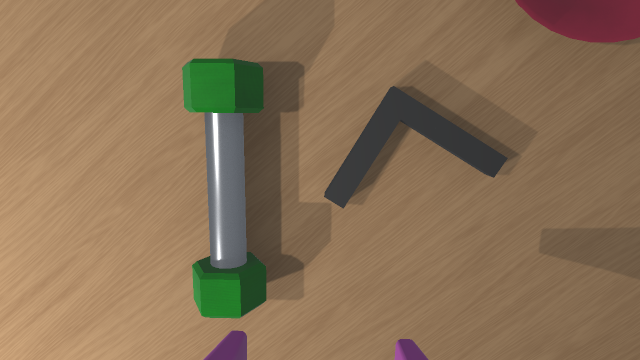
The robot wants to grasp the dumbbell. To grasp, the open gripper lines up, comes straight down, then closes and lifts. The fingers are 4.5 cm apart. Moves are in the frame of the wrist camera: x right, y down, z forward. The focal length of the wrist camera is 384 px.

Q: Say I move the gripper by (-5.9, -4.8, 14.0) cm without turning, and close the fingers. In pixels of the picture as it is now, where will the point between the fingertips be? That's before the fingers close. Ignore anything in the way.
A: (231, 187)

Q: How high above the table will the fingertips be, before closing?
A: 1.8 cm

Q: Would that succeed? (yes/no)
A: yes

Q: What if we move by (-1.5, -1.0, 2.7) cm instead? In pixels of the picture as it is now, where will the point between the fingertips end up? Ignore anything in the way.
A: (281, 293)

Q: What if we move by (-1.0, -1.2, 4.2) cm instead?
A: (295, 278)
